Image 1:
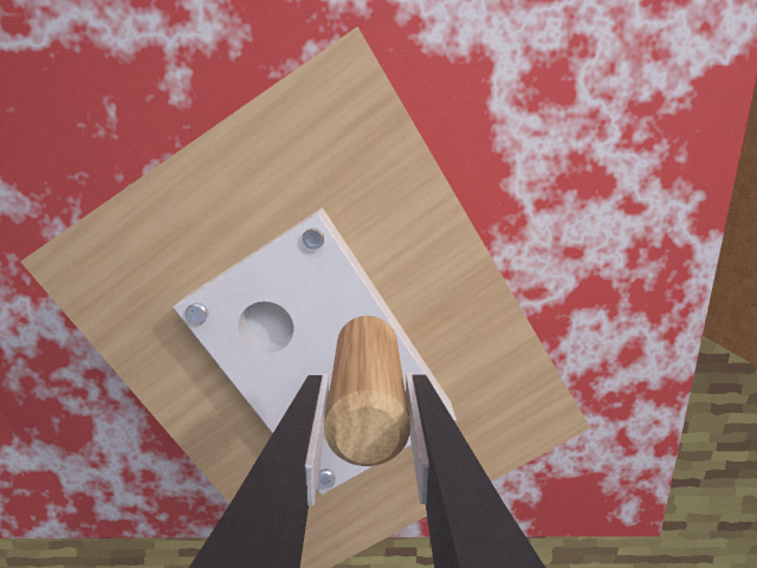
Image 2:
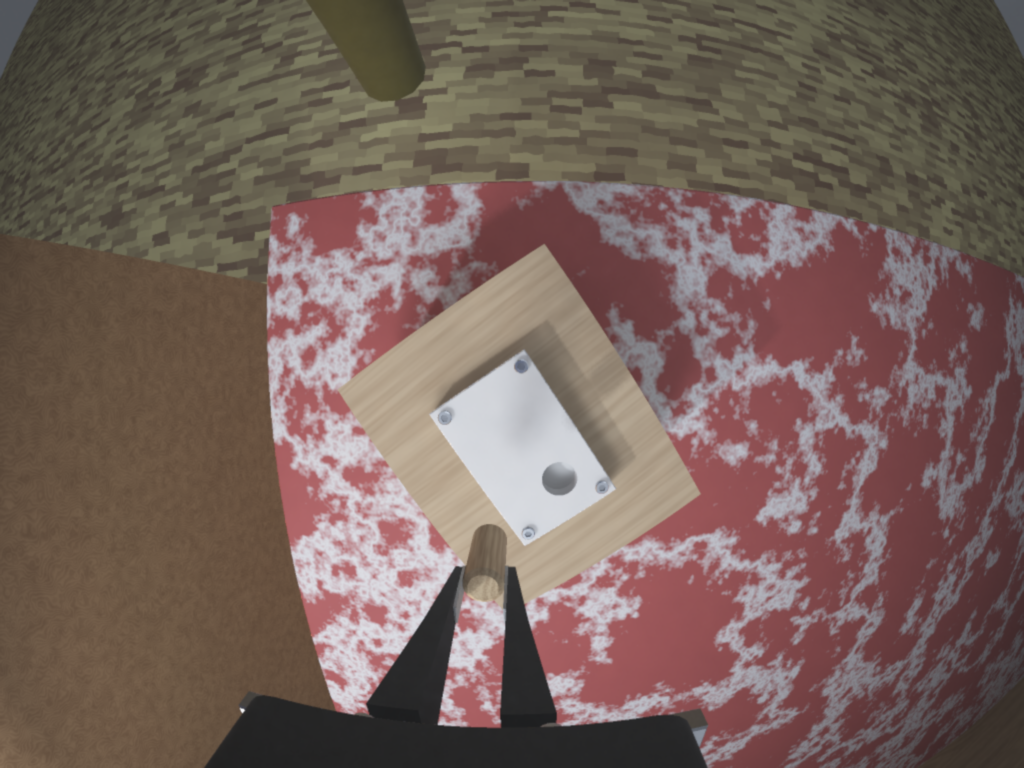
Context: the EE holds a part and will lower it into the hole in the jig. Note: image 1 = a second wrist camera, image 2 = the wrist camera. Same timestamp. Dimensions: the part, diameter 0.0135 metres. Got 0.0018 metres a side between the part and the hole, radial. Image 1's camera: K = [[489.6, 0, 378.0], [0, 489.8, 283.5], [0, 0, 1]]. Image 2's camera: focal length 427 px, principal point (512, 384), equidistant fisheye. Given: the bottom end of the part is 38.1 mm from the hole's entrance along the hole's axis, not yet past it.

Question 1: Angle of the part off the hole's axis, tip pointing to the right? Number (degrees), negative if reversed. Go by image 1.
0
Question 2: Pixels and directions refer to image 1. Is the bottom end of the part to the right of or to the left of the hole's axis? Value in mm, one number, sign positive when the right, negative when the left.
26
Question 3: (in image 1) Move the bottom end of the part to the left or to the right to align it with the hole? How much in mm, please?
26 mm left
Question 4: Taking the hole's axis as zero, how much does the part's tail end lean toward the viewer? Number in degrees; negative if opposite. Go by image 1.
0
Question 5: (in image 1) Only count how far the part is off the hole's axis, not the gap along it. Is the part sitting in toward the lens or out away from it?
in
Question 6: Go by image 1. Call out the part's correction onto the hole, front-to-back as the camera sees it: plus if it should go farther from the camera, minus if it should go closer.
+20 mm
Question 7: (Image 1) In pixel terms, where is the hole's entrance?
(266, 327)
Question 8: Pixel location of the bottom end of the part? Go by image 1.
(367, 340)
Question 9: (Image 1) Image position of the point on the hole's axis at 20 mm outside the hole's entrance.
(251, 354)
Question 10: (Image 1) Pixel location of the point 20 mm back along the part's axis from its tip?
(367, 381)
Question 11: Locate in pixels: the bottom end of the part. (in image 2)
(490, 537)
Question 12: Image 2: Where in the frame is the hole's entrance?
(559, 479)
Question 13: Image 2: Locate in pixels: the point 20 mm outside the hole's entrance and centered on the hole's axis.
(564, 493)
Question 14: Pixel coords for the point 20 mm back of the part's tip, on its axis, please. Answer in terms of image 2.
(486, 561)
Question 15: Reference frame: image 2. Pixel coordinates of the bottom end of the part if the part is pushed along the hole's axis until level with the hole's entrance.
(494, 502)
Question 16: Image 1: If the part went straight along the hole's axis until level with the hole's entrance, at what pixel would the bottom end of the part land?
(367, 292)
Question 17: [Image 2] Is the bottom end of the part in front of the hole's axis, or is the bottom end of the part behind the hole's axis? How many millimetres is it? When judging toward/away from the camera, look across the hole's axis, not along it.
10 mm behind
